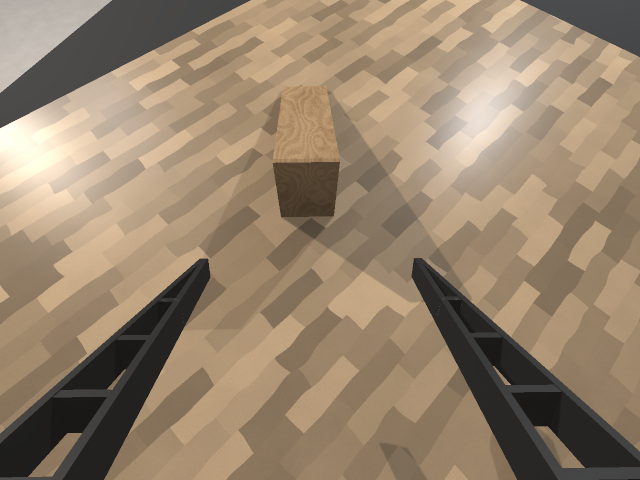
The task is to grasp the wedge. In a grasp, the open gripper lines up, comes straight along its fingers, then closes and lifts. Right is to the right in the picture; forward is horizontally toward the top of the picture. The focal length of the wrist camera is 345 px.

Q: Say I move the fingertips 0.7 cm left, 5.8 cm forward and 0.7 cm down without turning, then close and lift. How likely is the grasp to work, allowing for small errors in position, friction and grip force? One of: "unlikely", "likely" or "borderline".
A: likely

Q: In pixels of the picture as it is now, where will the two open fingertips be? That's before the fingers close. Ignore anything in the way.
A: [216, 154] and [377, 155]
